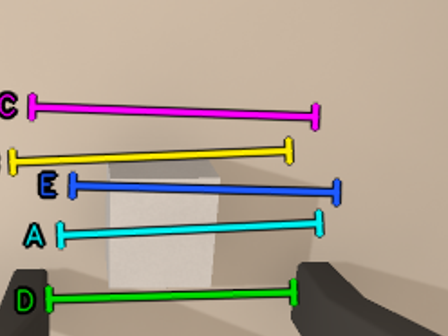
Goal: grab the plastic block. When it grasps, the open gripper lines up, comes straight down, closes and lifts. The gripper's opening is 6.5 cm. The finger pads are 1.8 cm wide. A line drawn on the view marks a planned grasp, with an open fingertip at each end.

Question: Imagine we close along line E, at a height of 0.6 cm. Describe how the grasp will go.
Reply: It's held firmly, and lifts cleanly.
